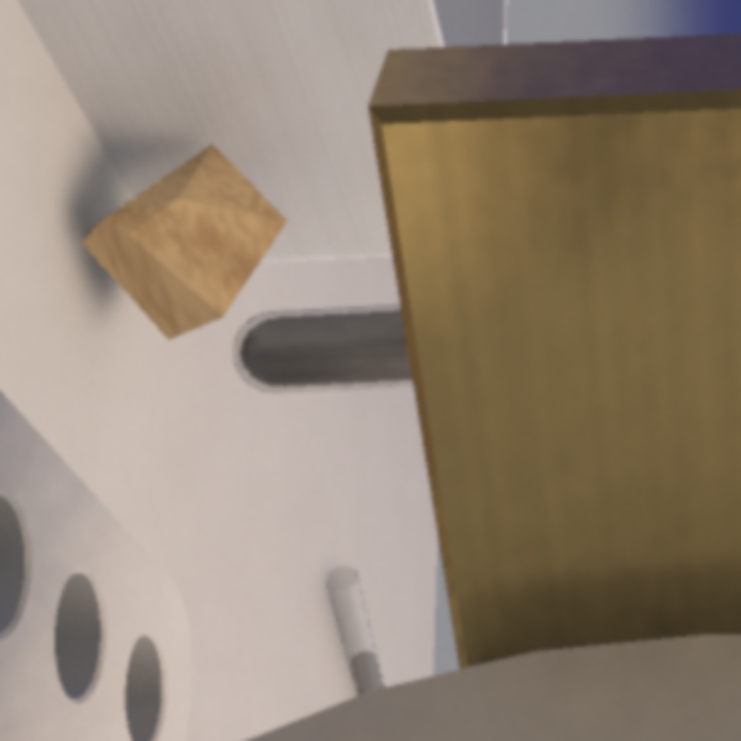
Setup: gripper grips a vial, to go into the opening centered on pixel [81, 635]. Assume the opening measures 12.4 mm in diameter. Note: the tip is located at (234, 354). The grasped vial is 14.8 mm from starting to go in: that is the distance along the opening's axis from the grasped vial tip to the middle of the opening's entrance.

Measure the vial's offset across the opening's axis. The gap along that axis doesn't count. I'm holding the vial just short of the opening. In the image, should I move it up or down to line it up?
down

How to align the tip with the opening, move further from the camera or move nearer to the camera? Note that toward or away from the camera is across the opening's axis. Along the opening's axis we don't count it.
nearer

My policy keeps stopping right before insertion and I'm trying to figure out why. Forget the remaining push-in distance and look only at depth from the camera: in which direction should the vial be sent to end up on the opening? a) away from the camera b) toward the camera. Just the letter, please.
b

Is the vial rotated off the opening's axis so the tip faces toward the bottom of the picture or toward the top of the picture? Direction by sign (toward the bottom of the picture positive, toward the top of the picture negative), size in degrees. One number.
1

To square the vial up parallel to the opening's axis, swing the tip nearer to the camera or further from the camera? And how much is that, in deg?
1° further

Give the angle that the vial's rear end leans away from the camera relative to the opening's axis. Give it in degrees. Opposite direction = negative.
1
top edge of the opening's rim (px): (80, 572)
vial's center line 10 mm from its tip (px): (331, 349)
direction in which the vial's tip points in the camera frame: [-1.00, 0.05, 0.01]
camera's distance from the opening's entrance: 16.9 cm
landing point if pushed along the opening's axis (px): (91, 360)
